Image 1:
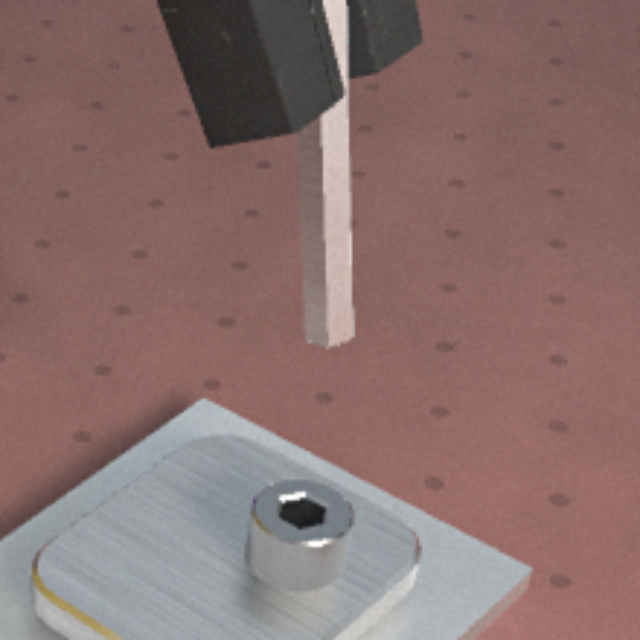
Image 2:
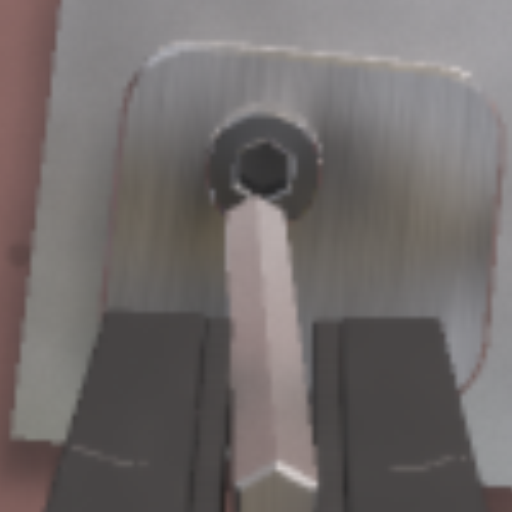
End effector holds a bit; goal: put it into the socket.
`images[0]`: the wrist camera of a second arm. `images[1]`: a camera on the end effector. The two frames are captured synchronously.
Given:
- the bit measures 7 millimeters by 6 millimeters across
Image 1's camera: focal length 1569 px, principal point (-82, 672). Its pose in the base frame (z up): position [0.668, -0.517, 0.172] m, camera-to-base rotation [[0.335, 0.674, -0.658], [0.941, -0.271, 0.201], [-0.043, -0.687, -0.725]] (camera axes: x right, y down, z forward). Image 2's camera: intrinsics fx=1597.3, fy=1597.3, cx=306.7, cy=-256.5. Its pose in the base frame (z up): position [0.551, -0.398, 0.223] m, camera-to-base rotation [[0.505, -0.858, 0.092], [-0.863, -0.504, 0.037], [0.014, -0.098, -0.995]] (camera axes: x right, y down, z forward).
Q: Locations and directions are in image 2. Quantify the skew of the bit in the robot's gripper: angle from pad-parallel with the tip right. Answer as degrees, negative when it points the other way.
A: -2.9

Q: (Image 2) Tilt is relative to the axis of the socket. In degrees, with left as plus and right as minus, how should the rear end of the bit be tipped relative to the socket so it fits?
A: +2.6°

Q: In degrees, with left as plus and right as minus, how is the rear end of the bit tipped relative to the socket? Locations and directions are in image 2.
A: -2.6°

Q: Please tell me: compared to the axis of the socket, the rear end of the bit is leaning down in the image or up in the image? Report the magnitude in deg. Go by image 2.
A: down, 9.6°

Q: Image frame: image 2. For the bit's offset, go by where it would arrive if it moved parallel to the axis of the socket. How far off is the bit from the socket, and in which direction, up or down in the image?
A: 0.9 mm down
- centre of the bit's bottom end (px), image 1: (329, 335)
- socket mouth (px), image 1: (303, 510)
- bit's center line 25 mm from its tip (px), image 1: (323, 156)
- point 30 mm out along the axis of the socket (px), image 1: (333, 335)
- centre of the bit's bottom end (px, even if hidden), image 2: (254, 226)
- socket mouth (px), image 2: (263, 171)
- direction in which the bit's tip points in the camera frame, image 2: [-0.06, -0.07, 1.00]
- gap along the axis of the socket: 29.4 mm
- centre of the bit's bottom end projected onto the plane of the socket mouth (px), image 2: (259, 178)
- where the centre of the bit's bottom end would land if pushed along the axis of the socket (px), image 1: (299, 505)
